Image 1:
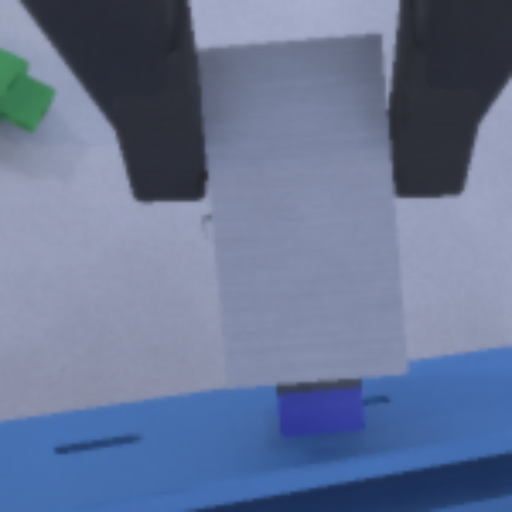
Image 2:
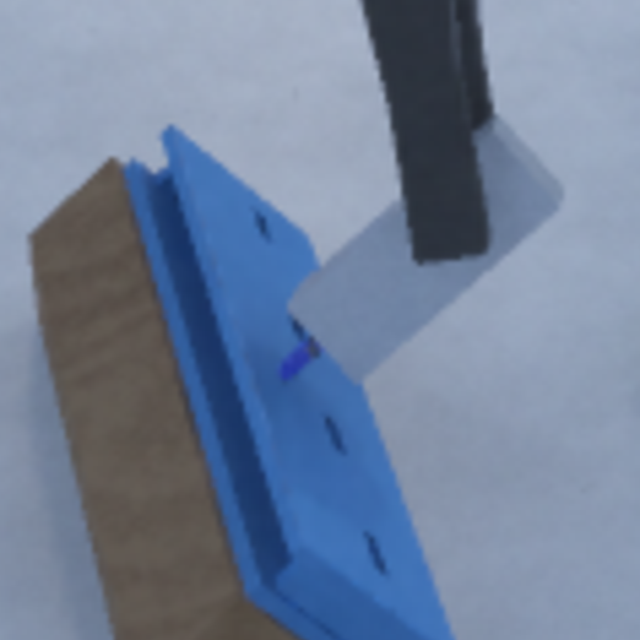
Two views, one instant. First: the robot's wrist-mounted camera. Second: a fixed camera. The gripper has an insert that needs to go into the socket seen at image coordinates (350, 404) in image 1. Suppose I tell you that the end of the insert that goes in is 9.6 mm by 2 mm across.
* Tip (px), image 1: (322, 431)
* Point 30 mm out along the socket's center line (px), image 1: (347, 160)
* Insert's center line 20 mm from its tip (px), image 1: (307, 258)
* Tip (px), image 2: (284, 371)
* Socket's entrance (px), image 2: (334, 434)
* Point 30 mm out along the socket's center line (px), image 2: (491, 285)
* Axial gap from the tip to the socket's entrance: 0 mm
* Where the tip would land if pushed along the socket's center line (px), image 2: (282, 373)
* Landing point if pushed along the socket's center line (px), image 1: (322, 435)
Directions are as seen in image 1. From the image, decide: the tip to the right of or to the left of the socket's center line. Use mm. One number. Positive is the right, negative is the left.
-3
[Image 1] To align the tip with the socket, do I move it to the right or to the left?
Right
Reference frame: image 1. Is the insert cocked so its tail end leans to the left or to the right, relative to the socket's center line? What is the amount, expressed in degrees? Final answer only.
4.0° left
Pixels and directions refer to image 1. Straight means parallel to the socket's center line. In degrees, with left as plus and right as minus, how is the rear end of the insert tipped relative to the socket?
+4.0°
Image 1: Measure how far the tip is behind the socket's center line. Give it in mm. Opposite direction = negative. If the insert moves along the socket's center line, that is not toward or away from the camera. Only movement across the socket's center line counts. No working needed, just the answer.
-11
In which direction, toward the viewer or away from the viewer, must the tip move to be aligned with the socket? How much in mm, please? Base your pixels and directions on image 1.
11 mm away
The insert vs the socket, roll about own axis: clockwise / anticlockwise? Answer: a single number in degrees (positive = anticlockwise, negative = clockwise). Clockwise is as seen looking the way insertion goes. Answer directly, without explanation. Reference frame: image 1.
-23.1
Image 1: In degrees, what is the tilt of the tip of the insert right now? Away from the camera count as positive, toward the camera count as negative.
-2.9°
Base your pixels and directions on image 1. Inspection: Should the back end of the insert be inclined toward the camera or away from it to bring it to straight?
The back end should be inclined 2.9° toward the camera.
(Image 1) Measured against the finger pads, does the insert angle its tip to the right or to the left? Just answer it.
Right
